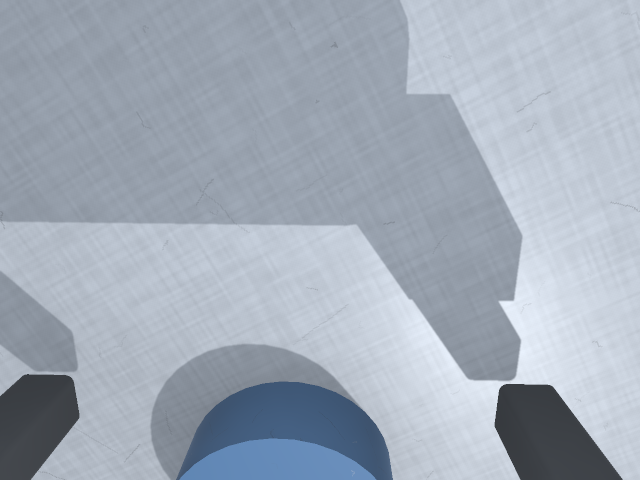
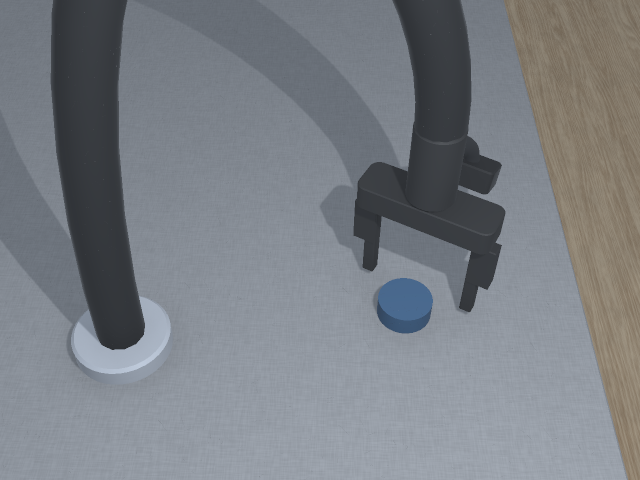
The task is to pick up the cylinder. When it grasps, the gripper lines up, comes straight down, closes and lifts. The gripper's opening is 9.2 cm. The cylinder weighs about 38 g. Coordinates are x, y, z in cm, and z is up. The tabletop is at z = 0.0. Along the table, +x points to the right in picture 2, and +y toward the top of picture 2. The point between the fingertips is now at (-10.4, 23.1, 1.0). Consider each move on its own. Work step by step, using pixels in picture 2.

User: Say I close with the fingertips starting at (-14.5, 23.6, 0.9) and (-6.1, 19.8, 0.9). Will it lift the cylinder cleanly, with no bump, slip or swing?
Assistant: Open fingertips: (374, 282) and (464, 313)
Their height above the table: 0.9 cm
Way in: clear.
The fingers overlap it by 1.1 cm from their tips.
They meet a corner or a slope.
That's too steep for friction to hold.
Answer: No

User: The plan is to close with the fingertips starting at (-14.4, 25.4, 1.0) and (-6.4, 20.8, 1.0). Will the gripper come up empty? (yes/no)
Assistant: Open fingertips: (375, 268) and (460, 304)
Their height above the table: 1.0 cm
Way in: clear.
The fingers overlap it by 1.0 cm from their tips.
They meet a corner or a slope.
That's too steep for friction to hold.
Answer: yes
